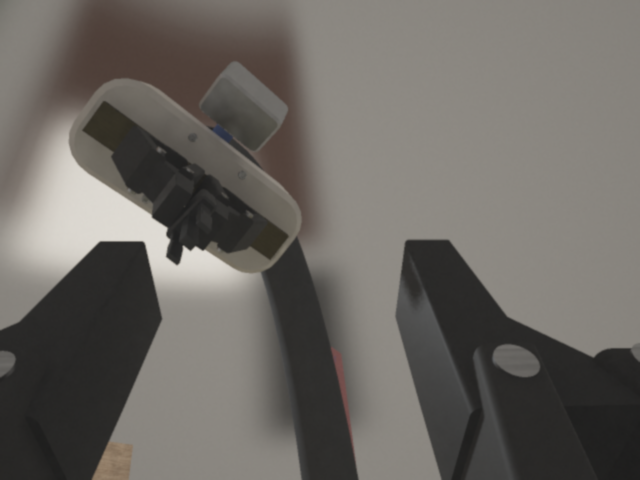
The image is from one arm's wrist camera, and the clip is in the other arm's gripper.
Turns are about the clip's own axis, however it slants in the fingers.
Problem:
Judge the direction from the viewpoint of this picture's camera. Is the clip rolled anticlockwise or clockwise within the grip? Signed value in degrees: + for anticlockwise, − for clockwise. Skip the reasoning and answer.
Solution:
-6
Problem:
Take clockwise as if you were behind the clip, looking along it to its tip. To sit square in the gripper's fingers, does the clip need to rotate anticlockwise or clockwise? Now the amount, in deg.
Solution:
clockwise, 6°
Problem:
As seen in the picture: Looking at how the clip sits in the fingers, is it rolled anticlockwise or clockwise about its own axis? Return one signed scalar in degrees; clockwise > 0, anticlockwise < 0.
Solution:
6
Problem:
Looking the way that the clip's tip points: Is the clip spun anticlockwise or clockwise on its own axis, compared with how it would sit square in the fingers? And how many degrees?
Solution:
anticlockwise, 6°
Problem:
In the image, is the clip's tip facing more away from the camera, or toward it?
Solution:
toward
